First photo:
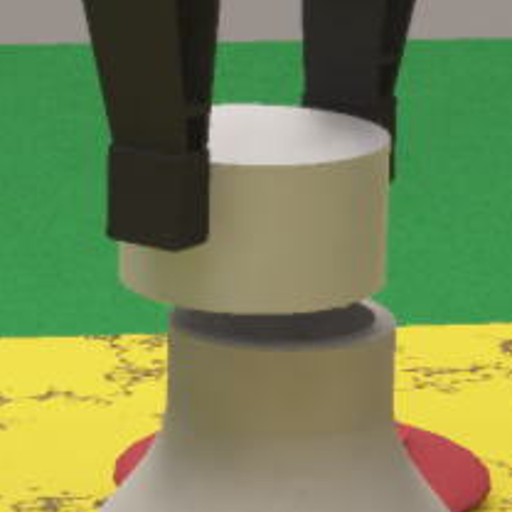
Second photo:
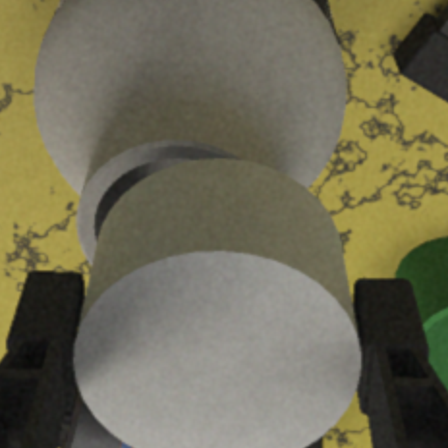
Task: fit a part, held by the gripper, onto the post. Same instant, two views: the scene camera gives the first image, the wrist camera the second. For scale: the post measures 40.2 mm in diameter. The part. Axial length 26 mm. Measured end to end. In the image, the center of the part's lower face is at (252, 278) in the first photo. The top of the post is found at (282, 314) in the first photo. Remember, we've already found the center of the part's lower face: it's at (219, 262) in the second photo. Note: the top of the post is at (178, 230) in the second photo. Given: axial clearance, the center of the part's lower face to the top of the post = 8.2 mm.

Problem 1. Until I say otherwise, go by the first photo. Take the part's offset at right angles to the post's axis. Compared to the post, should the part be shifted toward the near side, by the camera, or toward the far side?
Toward the far side, 6.1 mm.
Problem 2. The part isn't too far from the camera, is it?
No, it isn't.
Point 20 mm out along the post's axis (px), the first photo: (285, 204)
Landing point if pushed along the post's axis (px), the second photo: (219, 234)
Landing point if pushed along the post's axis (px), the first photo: (251, 323)
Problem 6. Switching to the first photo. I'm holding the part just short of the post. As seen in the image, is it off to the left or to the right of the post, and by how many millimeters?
To the left, 5.4 mm
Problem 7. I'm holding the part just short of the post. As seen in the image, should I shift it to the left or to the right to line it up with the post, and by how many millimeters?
To the right, 5.4 mm
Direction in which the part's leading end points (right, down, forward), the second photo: [0.01, -0.40, 0.92]
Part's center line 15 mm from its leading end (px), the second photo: (218, 319)
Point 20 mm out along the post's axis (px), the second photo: (171, 301)
